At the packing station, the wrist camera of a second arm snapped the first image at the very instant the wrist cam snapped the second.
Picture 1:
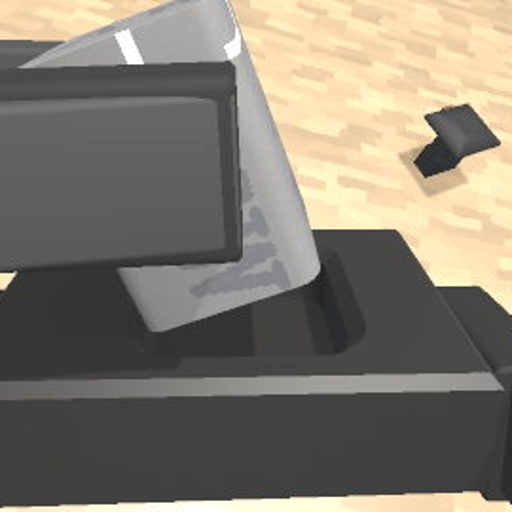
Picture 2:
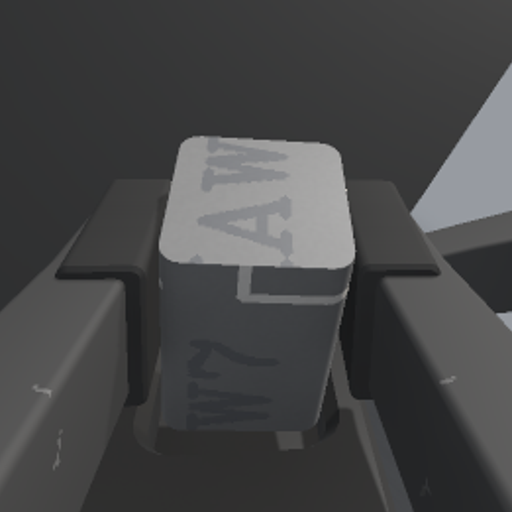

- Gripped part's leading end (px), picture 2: (244, 355)
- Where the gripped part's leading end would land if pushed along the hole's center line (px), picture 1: (232, 290)
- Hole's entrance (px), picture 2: (239, 376)
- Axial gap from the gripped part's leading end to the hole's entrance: 5 mm
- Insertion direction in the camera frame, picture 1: [-0.03, 0.95, 0.30]
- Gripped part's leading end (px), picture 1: (233, 258)
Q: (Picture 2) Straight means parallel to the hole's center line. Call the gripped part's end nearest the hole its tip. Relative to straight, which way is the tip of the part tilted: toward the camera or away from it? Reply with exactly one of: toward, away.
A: away
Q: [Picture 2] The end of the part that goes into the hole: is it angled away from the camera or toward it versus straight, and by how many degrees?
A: Away from the camera, 22°
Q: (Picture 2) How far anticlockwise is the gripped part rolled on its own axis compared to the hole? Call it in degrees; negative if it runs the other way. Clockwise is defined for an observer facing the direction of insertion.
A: -1
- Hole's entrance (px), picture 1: (245, 287)
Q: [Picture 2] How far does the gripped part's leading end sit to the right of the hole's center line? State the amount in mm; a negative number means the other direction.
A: 1
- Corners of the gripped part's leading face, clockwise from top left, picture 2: (181, 291), (311, 296), (320, 431), (159, 430)
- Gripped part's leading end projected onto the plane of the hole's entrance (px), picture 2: (243, 383)
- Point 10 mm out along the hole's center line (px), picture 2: (240, 319)
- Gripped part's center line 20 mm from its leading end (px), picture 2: (252, 268)
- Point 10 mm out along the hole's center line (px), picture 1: (247, 222)
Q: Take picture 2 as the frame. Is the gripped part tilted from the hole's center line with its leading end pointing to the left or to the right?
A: Left
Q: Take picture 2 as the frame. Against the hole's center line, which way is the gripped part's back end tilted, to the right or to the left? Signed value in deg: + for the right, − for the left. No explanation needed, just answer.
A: 3
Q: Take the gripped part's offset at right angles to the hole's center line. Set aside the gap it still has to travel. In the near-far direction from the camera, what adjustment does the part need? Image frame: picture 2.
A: Move it farther from the camera.
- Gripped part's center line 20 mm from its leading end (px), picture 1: (176, 127)
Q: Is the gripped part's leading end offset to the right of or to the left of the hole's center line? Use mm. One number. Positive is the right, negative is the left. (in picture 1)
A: -2
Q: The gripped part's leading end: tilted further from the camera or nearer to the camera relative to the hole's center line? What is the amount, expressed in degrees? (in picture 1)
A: 3° further
